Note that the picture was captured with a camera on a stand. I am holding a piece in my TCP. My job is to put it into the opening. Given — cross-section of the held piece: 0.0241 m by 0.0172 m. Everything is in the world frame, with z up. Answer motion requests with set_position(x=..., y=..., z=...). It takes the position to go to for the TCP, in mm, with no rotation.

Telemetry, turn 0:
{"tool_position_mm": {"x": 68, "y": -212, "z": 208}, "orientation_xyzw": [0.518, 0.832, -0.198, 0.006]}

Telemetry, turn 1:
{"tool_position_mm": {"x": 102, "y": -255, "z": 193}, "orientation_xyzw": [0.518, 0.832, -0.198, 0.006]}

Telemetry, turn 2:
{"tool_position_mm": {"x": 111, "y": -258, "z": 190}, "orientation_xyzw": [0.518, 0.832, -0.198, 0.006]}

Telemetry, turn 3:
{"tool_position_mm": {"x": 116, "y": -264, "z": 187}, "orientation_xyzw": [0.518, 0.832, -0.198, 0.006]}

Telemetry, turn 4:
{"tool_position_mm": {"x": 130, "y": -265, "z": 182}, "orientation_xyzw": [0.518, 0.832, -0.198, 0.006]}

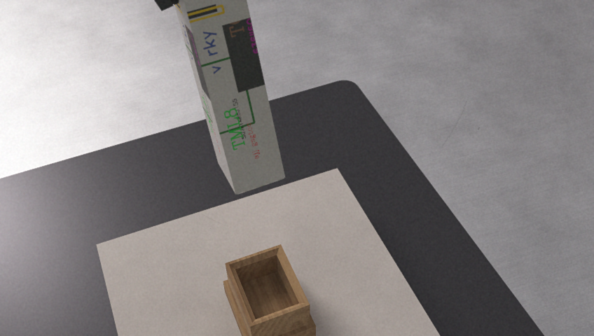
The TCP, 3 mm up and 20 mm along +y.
set_position(x=130, y=-245, z=185)

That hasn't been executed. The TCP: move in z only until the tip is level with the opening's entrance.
set_position(x=130, y=-265, z=112)

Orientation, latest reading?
[0.518, 0.832, -0.198, 0.006]
